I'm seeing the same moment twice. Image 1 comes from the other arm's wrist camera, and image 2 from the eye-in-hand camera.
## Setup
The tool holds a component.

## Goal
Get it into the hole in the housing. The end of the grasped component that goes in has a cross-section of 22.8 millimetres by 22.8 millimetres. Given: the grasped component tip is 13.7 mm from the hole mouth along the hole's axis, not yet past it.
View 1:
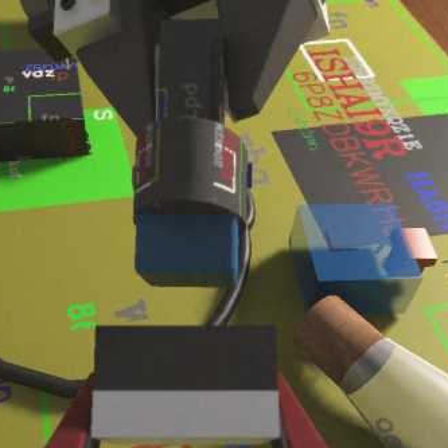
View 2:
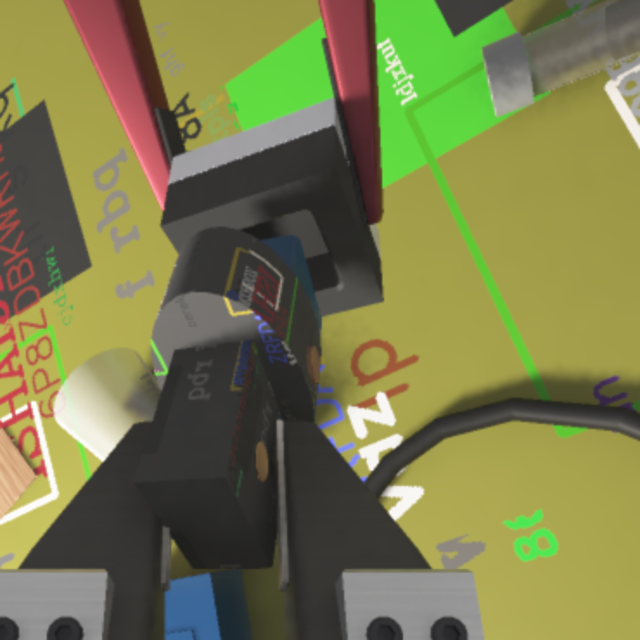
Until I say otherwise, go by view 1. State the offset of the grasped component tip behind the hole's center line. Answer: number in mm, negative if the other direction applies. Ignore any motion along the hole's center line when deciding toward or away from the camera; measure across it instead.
-8
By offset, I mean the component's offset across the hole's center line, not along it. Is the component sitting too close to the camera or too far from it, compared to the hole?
Too close
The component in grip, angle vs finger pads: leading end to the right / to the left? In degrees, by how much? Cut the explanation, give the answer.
Left, 9.4°
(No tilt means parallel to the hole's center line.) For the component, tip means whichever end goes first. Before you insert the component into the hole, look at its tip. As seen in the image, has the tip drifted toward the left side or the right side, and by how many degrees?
The left side, 1.8 degrees
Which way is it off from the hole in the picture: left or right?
Right
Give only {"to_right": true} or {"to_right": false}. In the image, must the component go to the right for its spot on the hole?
{"to_right": false}
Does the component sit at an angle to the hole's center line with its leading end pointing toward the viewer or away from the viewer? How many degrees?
Away, 8.2°
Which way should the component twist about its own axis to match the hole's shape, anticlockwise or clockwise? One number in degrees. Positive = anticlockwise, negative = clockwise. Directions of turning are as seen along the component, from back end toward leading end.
+5.8
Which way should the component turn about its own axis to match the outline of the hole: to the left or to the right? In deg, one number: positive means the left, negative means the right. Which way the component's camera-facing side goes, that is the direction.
-5.8
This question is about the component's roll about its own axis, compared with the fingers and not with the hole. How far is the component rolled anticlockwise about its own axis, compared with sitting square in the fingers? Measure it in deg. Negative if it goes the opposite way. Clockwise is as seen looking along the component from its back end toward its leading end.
+18.2
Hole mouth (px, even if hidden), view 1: x=185, y=342
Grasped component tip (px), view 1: x=188, y=280
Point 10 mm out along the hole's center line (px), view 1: x=185, y=303
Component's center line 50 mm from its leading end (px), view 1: x=195, y=80
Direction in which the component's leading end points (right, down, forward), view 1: [-0.03, 1.00, -0.09]
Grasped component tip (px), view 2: x=258, y=287
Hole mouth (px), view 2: x=277, y=265
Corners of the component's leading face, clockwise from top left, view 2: x=192, y=252, x=297, y=233, x=320, y=320, x=225, y=333
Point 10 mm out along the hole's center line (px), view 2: x=275, y=298
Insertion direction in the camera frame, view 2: [0.08, -0.84, 0.54]
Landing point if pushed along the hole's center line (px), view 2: x=261, y=242
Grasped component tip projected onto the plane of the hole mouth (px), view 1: x=188, y=336
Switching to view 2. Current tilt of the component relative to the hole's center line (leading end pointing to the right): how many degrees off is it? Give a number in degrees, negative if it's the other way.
+5.0
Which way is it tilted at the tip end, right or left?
right
